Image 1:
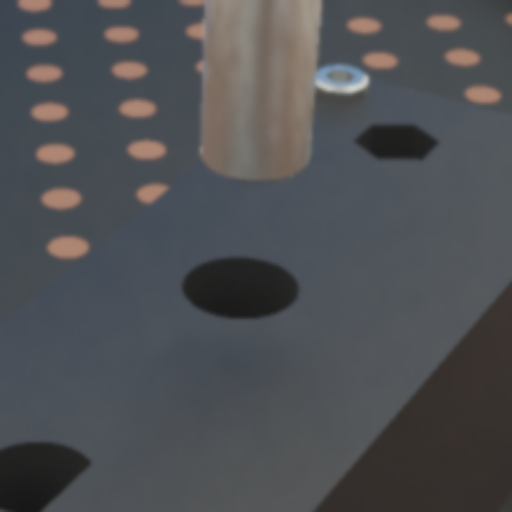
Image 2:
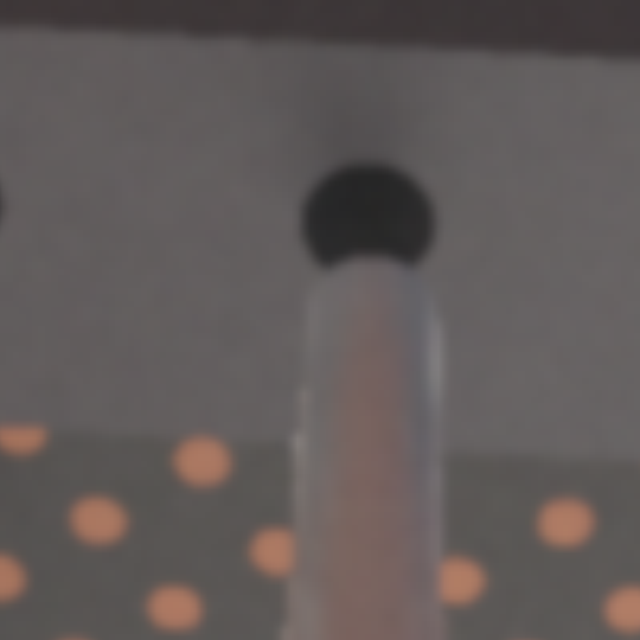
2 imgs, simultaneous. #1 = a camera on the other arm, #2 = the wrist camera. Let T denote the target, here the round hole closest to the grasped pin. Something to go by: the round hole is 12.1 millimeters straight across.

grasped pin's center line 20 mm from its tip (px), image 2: [369, 440]
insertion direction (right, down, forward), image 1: [-0.01, 0.74, 0.67]
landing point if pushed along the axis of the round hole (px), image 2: [374, 231]
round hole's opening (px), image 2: [368, 223]
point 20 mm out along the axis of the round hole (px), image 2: [364, 338]
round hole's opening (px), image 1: [240, 287]

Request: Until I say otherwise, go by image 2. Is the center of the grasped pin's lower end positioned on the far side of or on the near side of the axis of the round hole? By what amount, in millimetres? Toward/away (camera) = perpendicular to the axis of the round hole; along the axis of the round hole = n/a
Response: 0.7 mm to the far side

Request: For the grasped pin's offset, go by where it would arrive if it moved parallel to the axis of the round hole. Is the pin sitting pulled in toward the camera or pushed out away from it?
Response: Pushed out away from the camera, 0.7 mm.
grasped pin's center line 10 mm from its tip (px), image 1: [259, 62]

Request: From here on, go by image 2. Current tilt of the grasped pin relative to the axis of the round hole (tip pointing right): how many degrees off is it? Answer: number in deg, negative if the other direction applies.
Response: 0
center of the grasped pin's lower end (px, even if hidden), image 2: [372, 311]
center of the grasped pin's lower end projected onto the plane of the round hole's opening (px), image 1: [248, 286]
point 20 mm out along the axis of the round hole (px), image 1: [248, 105]
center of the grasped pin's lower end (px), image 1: [255, 159]

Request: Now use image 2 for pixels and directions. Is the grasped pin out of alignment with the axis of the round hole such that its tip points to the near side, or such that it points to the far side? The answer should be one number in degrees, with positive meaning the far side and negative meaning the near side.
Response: 0
